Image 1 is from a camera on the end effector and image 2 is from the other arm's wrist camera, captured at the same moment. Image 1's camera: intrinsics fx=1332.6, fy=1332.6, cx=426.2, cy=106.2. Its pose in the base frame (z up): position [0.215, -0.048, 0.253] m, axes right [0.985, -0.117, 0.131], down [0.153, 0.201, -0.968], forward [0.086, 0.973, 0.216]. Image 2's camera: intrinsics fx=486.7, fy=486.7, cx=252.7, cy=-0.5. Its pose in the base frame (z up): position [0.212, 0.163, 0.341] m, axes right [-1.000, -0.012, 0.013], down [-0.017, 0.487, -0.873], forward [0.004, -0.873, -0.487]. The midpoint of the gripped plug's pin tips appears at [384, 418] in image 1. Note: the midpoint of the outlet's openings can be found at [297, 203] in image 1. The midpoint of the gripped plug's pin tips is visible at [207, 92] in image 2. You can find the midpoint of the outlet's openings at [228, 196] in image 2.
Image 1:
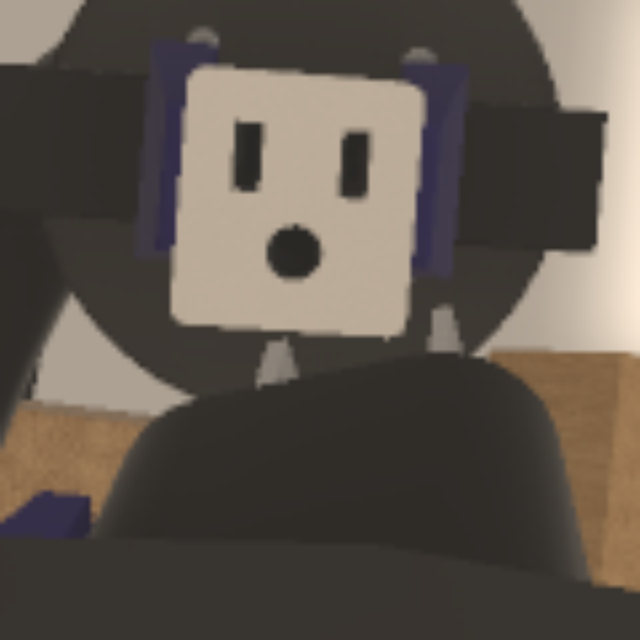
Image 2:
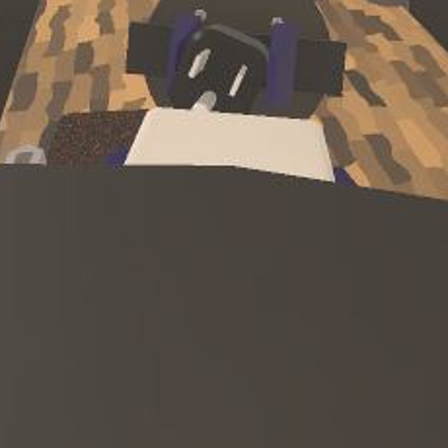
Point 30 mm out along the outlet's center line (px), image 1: [293, 236]
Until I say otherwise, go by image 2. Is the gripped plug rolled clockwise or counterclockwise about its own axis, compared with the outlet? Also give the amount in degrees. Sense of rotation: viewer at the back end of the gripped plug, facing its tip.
Counterclockwise, 18 degrees
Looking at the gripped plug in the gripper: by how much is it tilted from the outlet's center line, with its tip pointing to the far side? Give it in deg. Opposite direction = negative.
-14
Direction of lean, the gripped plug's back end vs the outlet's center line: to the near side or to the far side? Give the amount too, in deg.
Far side, 14 degrees
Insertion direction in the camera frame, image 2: [-0.01, 0.27, -0.96]
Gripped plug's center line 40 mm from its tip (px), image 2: [225, 71]
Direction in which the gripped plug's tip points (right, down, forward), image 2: [-0.06, 0.01, -1.00]
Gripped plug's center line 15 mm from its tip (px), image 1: [373, 532]
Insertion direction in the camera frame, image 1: [-0.08, -0.03, 1.00]
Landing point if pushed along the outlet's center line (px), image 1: [360, 293]
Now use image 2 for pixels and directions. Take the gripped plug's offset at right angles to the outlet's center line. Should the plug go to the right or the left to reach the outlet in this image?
The right
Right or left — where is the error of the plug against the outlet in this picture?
Left
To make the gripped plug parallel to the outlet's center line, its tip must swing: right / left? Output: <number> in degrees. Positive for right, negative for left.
6
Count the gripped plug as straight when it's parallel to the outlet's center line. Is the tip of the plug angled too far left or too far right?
Too far left
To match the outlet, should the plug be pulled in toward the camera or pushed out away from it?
Pulled in
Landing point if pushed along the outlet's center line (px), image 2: [175, 243]
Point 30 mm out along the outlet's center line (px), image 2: [235, 108]
